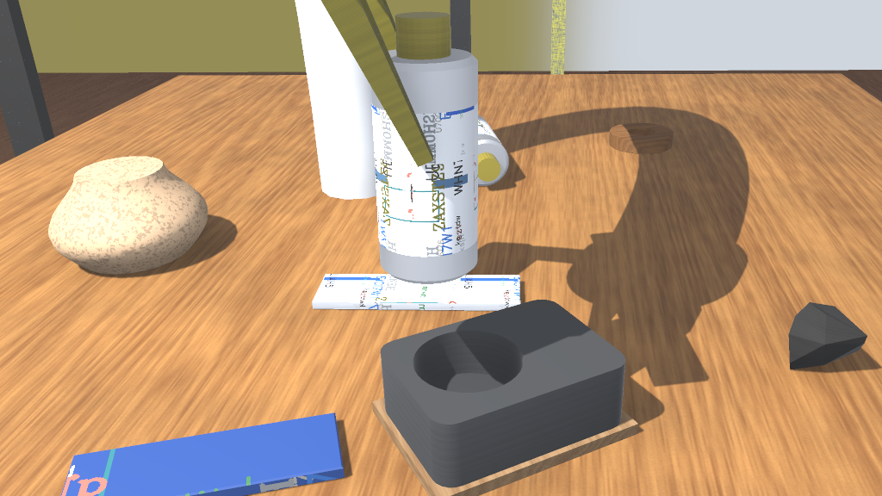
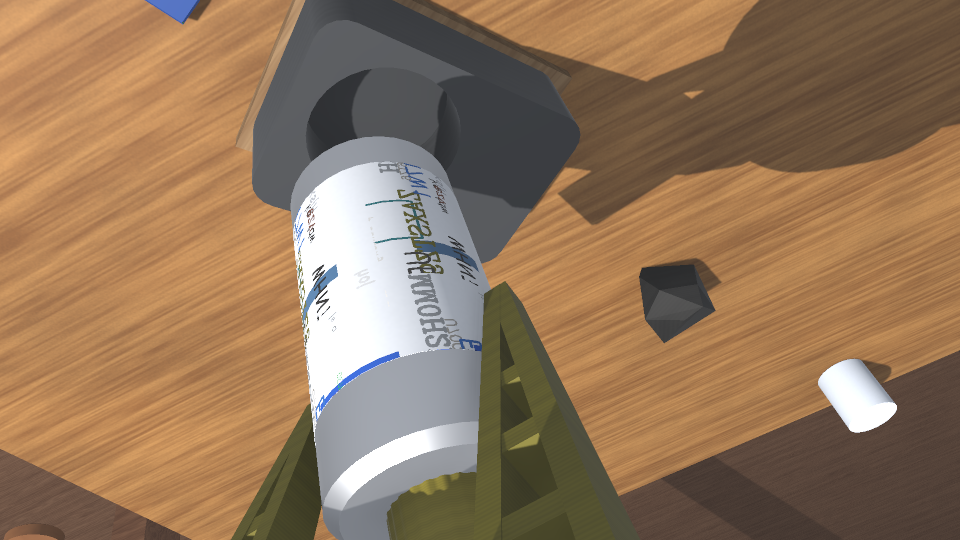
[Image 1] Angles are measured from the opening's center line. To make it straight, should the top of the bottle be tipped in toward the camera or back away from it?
It should be tipped 2 degrees in toward the camera.

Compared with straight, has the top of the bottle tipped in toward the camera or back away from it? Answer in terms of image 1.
It has tipped 2 degrees back away from the camera.

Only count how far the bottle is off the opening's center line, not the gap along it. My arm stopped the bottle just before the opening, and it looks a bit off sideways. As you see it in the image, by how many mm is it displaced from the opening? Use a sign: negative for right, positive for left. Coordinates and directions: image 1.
+13 mm

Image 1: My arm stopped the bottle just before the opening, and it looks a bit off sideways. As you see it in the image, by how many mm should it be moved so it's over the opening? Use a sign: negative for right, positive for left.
-13 mm

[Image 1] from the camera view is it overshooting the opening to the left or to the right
to the left
